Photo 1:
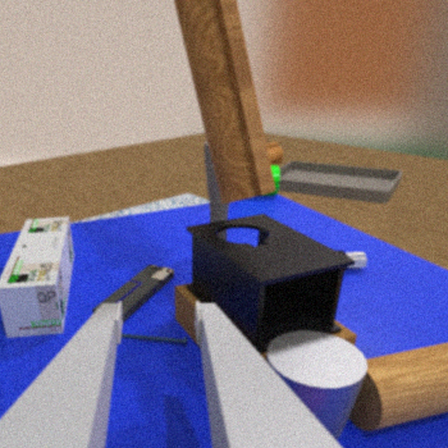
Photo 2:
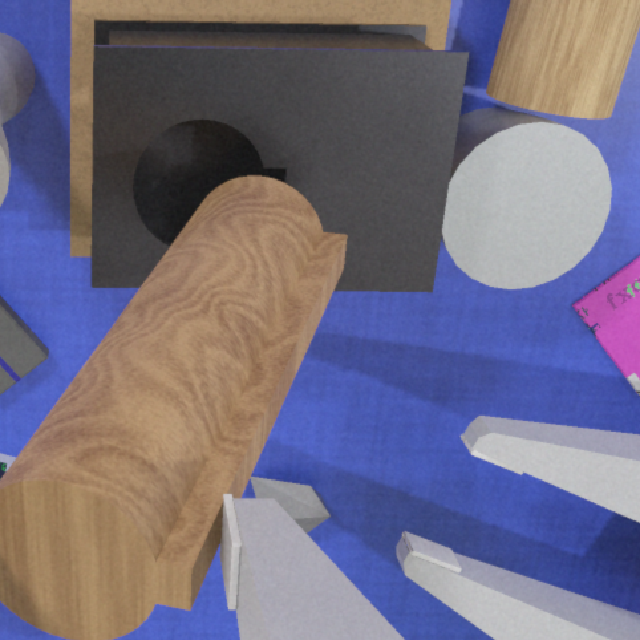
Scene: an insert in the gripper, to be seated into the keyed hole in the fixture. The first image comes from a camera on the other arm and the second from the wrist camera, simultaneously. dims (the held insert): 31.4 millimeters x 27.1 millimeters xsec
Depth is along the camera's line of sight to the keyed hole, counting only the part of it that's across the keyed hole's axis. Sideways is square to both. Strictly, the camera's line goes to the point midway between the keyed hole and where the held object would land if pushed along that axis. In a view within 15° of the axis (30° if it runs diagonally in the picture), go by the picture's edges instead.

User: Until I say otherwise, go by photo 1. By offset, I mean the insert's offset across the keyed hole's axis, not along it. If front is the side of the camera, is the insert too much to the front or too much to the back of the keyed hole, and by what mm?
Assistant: Too much to the front, 11 mm.
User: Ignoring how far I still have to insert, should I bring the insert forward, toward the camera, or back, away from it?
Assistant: I should bring it back.
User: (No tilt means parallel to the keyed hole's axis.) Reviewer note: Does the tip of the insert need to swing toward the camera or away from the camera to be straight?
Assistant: The tip needs to swing 13° away from the camera.
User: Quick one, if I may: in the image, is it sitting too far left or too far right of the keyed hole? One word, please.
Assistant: right
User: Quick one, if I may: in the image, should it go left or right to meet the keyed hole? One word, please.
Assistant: left
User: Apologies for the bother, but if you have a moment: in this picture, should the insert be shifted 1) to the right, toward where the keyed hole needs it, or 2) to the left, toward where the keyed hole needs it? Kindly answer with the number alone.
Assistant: 2
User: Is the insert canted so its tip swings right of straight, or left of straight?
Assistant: Right
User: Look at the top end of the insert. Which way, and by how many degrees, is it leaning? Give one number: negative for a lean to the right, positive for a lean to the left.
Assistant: +16°
